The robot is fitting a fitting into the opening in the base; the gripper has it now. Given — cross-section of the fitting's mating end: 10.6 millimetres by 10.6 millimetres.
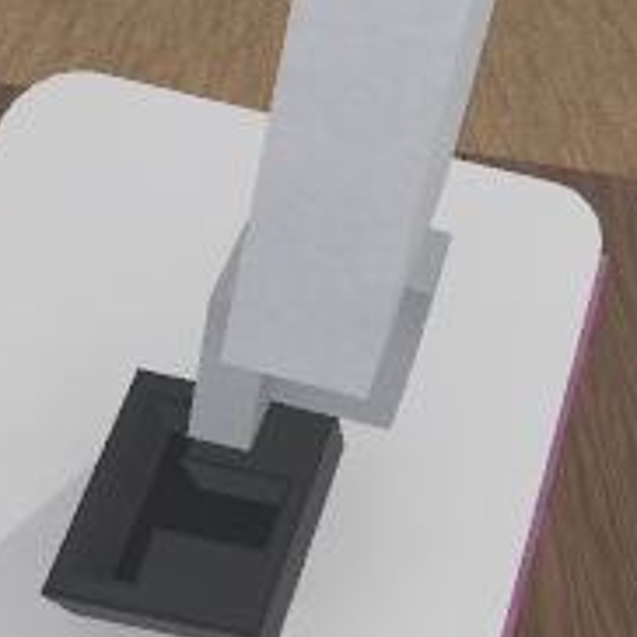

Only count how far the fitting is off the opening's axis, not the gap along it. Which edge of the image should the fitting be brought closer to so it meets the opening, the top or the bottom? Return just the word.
bottom

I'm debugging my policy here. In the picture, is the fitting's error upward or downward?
Upward

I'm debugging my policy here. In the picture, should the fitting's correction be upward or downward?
Downward

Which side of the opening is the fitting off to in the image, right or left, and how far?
Right, 7.9 mm

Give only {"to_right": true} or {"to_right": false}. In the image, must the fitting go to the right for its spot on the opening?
{"to_right": false}

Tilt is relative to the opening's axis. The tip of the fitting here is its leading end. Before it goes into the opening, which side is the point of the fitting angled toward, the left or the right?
It's angled toward the left.

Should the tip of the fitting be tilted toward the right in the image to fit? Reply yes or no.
yes

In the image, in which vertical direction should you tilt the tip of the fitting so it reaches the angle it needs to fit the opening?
Up

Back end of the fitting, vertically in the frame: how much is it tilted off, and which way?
17.8°, up
